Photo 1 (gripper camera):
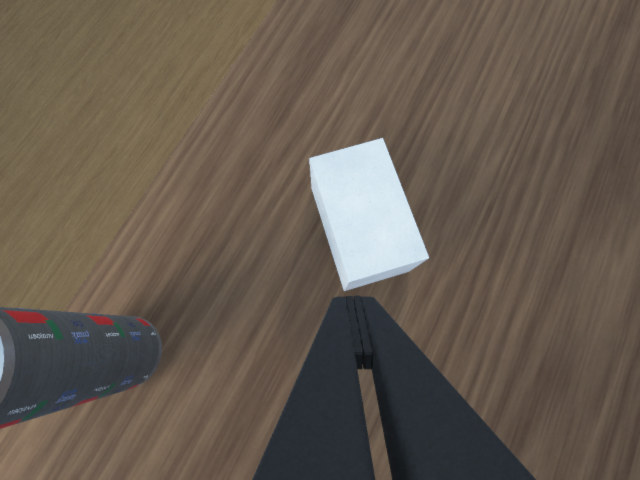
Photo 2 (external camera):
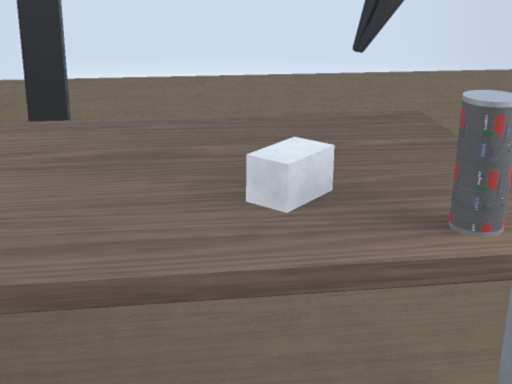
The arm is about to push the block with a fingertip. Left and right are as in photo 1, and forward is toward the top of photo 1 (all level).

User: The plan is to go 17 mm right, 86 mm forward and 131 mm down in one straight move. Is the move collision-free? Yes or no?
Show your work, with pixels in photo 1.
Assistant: Path of the gripper's tip: [352, 302] to [358, 200]
Height above the table: 157 mm to 26 mm
After 123 mm, a finger hits the block at [358, 214].
Answer: No
